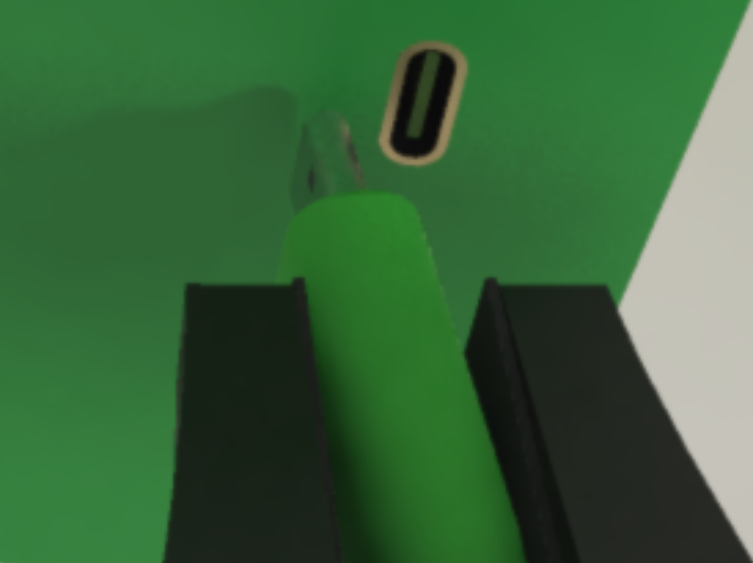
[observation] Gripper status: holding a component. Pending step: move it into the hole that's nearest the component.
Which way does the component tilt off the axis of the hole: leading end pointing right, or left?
Left
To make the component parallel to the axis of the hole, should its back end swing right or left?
Left
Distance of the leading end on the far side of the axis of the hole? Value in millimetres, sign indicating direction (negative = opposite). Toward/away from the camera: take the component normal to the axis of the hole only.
2
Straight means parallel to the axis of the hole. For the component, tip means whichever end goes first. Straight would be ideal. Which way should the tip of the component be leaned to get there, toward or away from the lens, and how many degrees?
Away from the lens, 6°
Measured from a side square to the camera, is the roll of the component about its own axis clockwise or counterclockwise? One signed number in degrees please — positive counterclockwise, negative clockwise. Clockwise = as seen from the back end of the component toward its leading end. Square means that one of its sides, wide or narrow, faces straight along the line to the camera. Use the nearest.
-18
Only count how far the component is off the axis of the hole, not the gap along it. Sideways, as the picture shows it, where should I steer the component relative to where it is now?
Further right
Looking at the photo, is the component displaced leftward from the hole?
Yes
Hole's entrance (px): x=422, y=105
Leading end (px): x=316, y=154
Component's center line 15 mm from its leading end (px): x=375, y=366
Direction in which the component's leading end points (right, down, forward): [-0.14, -0.84, 0.53]
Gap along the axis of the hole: 2 mm
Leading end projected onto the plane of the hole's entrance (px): x=320, y=126
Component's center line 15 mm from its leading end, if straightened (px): x=285, y=351
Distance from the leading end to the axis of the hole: 6 mm
